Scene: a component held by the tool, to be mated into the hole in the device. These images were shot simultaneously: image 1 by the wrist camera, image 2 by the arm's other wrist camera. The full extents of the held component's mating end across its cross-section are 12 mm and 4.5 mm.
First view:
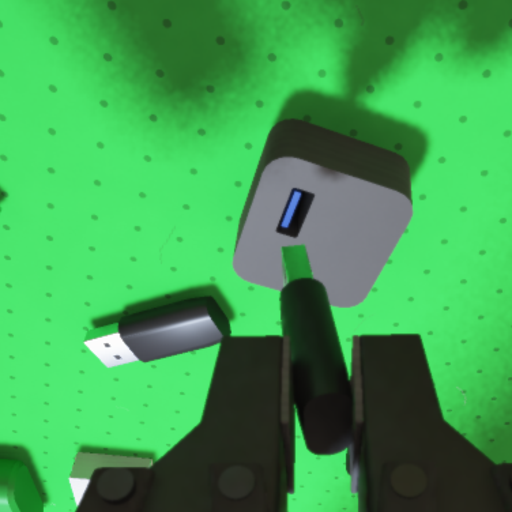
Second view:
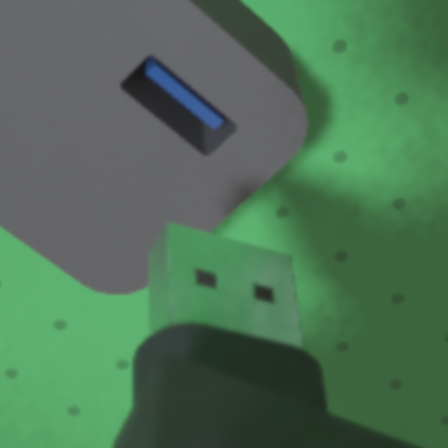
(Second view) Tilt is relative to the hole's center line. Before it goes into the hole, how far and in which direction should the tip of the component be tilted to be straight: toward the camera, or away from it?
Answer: 12° away from the camera
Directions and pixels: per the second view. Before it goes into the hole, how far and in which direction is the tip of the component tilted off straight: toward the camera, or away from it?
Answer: 12° toward the camera
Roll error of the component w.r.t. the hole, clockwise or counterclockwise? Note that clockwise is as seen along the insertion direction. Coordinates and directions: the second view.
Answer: Counterclockwise
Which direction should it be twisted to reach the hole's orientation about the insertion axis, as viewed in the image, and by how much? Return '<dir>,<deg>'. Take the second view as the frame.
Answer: clockwise,20
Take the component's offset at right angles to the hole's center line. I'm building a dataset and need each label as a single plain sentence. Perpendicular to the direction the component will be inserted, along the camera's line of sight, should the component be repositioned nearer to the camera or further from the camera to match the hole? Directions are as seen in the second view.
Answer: It should be repositioned nearer to the camera.
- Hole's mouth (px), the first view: (294, 213)
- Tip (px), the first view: (294, 271)
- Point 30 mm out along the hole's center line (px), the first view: (285, 314)
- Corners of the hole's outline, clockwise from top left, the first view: (292, 186), (315, 194), (296, 238), (275, 232)
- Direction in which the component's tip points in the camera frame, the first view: [-0.16, -0.71, 0.69]
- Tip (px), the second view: (220, 253)
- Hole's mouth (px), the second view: (179, 107)
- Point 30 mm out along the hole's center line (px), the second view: (184, 277)
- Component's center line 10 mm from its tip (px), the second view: (227, 343)
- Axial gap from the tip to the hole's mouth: 22.6 mm
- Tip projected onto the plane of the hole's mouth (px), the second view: (210, 130)
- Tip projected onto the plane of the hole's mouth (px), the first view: (300, 197)
